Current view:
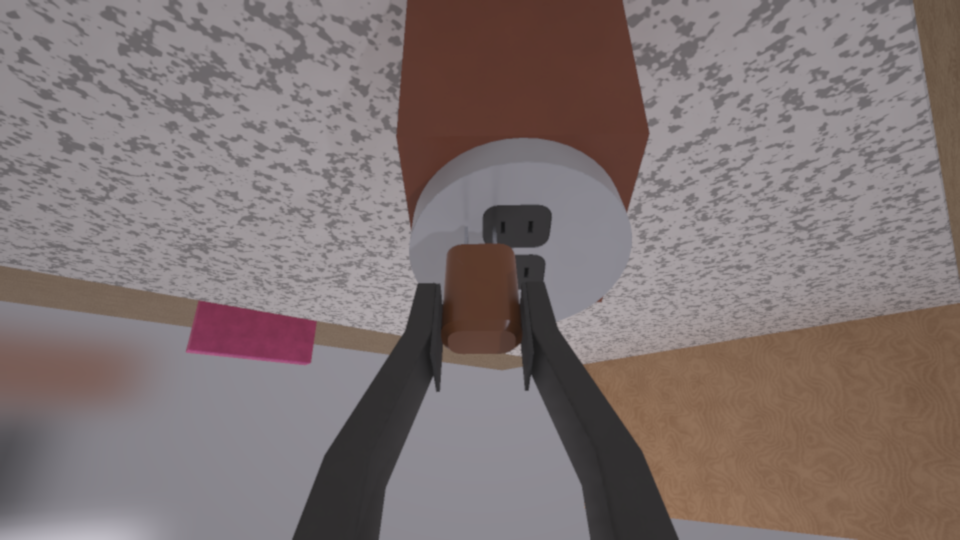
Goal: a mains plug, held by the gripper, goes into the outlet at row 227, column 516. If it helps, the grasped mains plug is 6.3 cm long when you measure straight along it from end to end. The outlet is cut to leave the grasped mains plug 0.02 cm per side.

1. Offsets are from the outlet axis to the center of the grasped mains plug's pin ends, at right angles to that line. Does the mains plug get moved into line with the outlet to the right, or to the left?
right
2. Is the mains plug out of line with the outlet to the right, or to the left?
left
